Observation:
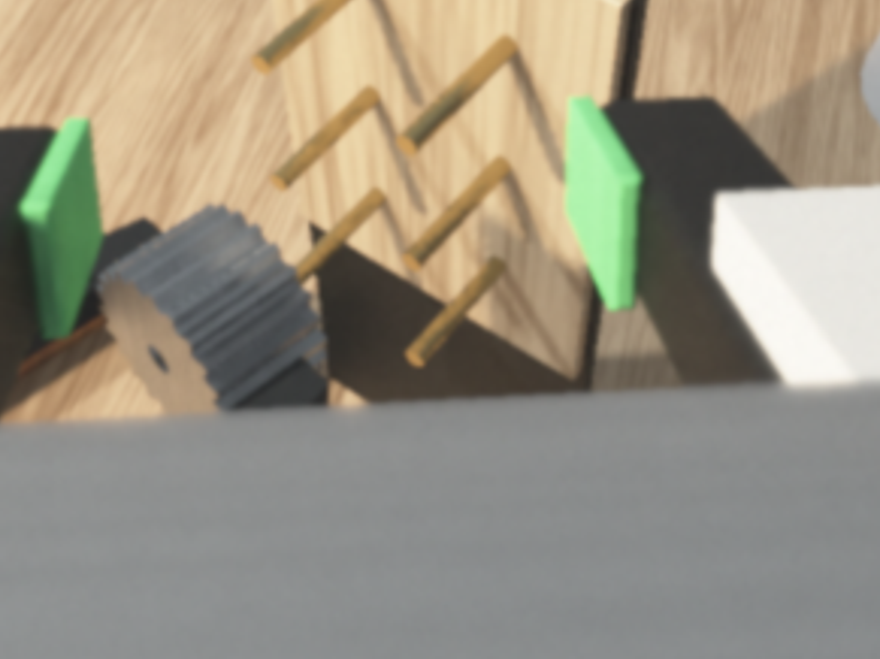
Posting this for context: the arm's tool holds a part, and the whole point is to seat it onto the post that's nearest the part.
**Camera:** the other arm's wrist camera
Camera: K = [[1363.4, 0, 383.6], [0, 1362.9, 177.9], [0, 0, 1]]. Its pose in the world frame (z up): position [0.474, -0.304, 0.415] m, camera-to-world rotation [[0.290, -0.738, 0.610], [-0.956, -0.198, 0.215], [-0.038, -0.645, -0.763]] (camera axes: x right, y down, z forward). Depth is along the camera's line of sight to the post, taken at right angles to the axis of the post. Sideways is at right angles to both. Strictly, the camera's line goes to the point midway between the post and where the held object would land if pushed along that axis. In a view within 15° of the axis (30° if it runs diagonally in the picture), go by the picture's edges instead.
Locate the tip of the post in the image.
[406, 146]
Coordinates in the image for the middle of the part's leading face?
[260, 289]
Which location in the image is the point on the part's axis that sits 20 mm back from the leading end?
[174, 348]
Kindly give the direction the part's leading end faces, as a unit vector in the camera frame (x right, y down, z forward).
[0.72, -0.49, 0.48]
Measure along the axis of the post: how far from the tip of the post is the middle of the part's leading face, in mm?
45.0 mm
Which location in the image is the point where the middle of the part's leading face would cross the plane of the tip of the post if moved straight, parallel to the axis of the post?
[408, 141]
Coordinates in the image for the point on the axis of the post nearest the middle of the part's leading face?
[259, 292]
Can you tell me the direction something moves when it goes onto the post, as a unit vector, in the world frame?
[0.93, -0.36, 0.00]
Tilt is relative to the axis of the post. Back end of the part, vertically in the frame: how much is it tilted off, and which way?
10°, up
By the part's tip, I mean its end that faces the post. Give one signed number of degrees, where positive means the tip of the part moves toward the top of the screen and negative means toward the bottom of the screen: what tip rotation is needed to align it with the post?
10
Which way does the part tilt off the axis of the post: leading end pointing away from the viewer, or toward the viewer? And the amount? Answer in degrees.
0°
